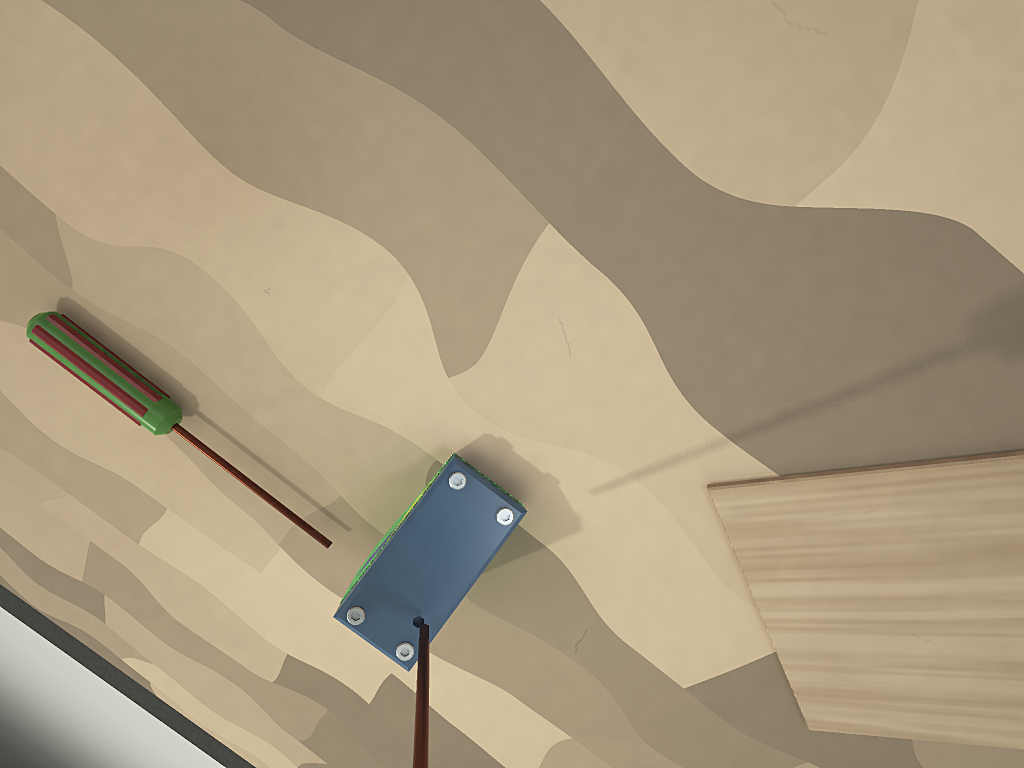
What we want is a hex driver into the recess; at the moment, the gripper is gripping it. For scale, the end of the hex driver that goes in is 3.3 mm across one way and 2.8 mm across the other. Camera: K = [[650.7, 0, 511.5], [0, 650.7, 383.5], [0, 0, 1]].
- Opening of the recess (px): (418, 621)
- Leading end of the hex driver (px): (424, 628)
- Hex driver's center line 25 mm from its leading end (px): (423, 667)
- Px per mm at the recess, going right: 3.1
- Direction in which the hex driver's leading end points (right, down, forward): [-0.12, -0.05, 0.99]
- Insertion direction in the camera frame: [-0.10, 0.04, 0.99]
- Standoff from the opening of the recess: 9.9 mm
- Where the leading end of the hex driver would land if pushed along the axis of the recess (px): (425, 617)

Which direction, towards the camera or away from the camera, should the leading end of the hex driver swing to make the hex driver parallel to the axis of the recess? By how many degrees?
5 degrees away

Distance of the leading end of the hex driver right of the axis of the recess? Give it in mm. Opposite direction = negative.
+2.1

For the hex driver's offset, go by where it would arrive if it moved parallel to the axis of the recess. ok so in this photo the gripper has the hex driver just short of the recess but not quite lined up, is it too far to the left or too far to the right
too far to the right

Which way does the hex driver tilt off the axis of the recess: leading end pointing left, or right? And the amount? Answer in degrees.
2 degrees left

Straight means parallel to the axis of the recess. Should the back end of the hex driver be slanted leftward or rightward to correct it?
It should be slanted leftward.

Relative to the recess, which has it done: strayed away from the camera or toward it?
toward

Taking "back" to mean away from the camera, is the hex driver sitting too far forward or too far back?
too far forward

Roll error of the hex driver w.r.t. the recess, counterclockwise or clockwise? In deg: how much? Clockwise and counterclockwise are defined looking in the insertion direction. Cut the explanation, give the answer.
11 degrees counterclockwise
